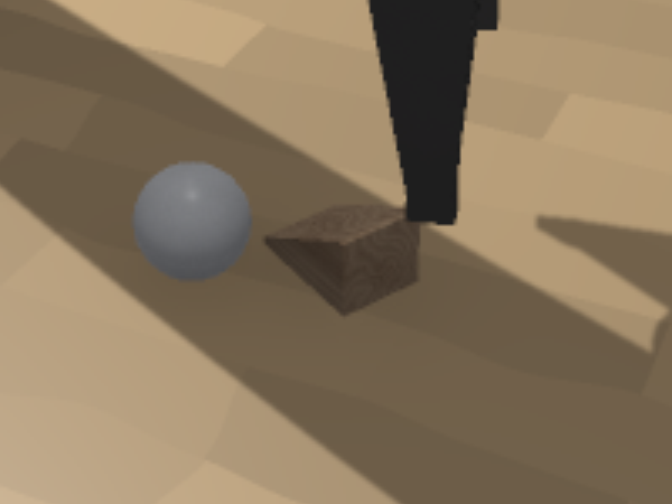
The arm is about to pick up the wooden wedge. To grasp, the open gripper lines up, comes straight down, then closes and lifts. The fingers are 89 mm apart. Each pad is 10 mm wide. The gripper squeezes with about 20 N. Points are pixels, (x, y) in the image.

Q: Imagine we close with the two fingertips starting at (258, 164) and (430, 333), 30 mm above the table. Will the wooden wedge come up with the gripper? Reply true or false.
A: false
